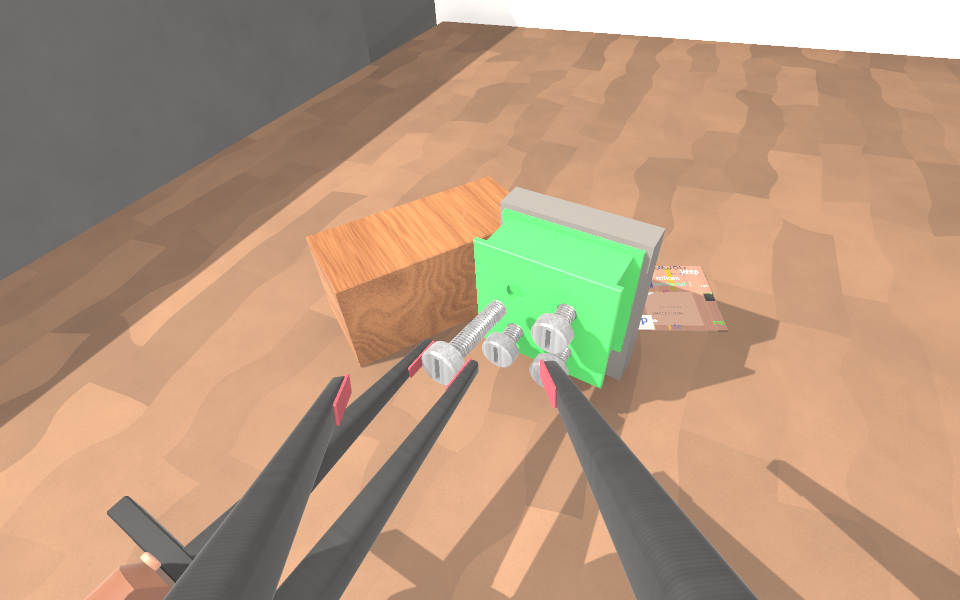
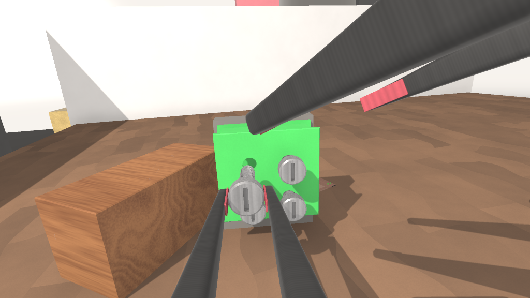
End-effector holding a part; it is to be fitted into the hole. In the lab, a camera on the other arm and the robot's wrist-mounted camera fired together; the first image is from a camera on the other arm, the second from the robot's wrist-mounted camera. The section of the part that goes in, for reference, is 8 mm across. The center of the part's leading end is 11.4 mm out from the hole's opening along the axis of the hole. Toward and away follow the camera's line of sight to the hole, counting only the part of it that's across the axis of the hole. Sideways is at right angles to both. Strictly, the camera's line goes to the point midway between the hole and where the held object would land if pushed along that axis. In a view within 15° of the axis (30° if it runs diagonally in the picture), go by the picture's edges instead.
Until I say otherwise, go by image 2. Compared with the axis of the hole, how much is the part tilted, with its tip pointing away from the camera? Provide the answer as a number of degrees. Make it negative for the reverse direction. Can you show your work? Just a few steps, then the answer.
If it were straight, the part would be seen about 22° from end-on
It's seen about 16° from end-on
Its tail end leans 22 - 16 = 6° closer to the camera, so its tip points farther from the camera
So: 6
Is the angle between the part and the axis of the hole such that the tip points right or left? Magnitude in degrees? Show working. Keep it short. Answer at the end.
Tip at (247, 171)
30 mm back along its center line: (246, 190)
If it were straight, that would be at (248, 196)
The difference has a component of 1.5 px left
At about 2.24 px/mm, that's 1.5 / 2.24 = 0.7 mm
Its tail end leans asin(0.7 / 30) = 1° that way, so its tip points right
So: 1° right
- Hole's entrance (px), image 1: (515, 292)
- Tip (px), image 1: (498, 308)
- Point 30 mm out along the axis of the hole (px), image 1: (476, 339)
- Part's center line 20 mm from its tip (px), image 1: (470, 336)
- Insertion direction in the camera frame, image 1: [0.53, -0.60, 0.59]
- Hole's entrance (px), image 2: (249, 164)
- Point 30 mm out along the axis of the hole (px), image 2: (250, 185)
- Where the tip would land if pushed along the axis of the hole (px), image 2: (247, 164)
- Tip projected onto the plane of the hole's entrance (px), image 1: (512, 291)
